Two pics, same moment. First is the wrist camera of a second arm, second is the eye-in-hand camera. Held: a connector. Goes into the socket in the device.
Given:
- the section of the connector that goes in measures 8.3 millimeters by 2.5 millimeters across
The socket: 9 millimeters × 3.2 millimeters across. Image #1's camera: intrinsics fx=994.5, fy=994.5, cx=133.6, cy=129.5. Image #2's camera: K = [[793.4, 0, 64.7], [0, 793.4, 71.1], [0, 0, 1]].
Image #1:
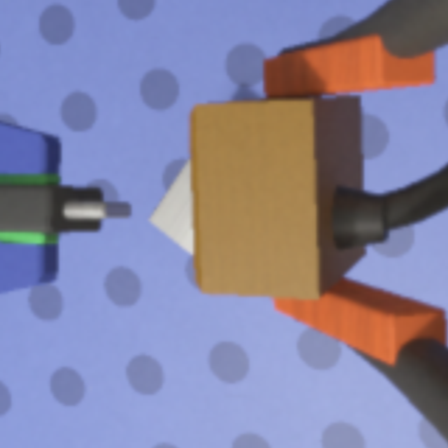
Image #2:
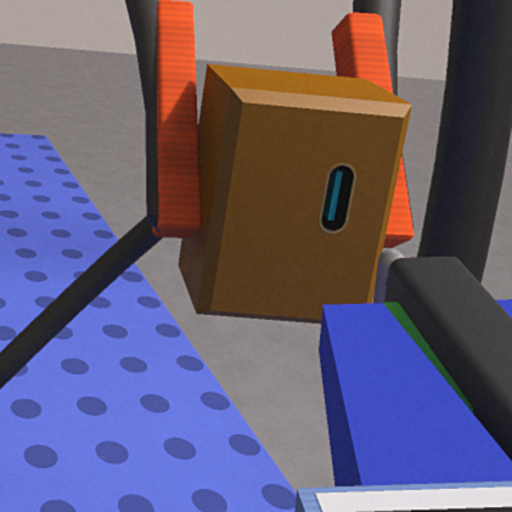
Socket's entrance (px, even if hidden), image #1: [221, 216]
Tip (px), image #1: [118, 210]
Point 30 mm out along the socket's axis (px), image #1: [27, 213]
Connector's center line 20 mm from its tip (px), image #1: [7, 207]
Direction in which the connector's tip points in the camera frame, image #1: [0.87, -0.02, -0.49]
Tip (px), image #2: [385, 280]
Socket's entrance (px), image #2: [337, 198]
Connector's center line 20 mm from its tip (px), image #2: [480, 413]
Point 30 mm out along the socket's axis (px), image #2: [456, 319]
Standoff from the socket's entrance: 16.5 mm
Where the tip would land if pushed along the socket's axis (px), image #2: [331, 220]
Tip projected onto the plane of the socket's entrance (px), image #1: [227, 211]

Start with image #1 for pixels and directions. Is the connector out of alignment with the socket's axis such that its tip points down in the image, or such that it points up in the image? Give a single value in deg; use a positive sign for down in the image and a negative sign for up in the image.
1

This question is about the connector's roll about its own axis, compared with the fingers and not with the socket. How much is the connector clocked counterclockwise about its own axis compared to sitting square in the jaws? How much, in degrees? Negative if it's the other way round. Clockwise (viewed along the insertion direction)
0

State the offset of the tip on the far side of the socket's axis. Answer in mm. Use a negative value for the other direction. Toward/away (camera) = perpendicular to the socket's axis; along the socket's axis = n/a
3.0

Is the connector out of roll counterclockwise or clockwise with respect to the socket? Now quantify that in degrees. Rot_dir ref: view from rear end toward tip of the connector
Counterclockwise, 7°

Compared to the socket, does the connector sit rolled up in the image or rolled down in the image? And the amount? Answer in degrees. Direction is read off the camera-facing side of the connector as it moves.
Up, 7°

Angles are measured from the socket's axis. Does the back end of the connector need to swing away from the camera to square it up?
No

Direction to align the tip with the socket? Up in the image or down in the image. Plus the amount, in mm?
Down, 0.6 mm

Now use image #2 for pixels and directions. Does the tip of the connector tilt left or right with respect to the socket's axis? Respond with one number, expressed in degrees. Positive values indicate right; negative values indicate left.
0

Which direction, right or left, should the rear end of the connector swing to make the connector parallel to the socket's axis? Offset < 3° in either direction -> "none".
none
